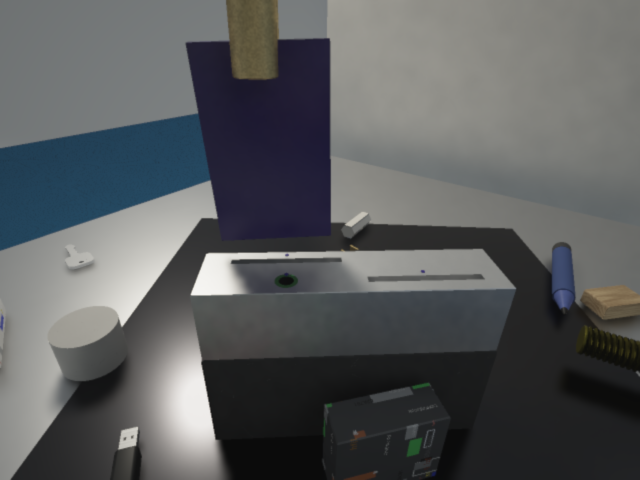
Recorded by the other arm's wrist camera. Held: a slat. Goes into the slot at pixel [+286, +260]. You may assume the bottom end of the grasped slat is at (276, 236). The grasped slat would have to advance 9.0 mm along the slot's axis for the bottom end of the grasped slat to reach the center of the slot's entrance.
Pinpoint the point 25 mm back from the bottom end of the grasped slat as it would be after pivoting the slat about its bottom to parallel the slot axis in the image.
(274, 188)
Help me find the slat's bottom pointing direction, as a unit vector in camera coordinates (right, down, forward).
[0.02, 0.85, 0.53]
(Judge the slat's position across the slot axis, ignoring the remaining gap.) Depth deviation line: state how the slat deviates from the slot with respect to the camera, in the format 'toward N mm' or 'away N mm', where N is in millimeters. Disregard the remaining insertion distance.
away 8.4 mm
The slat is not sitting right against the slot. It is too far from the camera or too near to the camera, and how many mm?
Too far from the camera, by 8.4 mm.
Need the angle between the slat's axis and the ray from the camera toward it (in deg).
59
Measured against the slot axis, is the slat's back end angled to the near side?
Yes
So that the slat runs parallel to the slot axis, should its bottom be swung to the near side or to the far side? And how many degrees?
3 deg to the near side
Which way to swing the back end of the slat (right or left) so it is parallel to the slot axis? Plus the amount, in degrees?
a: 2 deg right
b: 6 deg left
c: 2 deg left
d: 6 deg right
a
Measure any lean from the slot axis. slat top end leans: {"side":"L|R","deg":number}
{"side":"L","deg":2}
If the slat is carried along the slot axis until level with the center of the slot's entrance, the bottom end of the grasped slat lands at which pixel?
(277, 252)
